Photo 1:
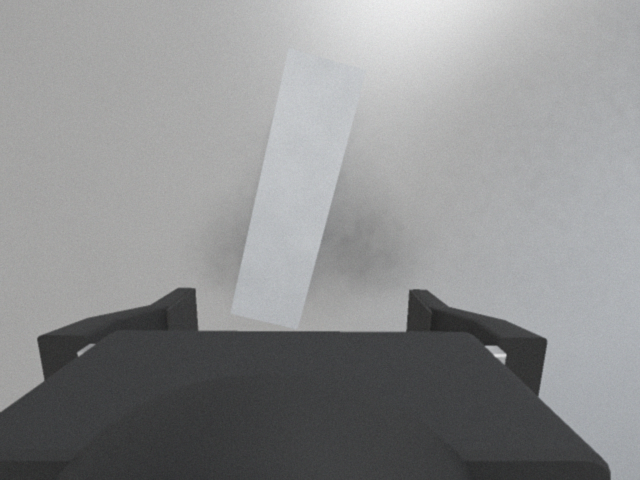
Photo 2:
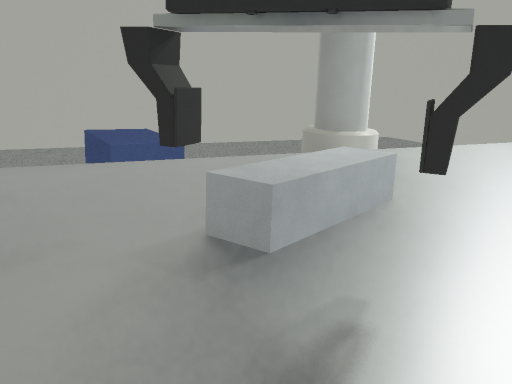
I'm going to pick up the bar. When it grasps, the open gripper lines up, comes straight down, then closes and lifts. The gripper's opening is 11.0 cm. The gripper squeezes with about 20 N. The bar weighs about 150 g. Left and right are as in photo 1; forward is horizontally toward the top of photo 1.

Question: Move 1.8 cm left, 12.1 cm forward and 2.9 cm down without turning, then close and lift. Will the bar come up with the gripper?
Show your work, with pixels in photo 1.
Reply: Open fingertips: (169, 78) and (370, 81)
Their height above the table: 1.3 cm
Way in: clear.
The fingers overlap it by 1.8 cm from their tips.
Width at the pads: 3.8 cm
Once gripped, the pads press on it head-on.
Weight: about 150 g
Center of mass: (295, 199), 6.5 cm horizontally from the middle of where it's gripped
The pads can hold that.
Answer: Yes
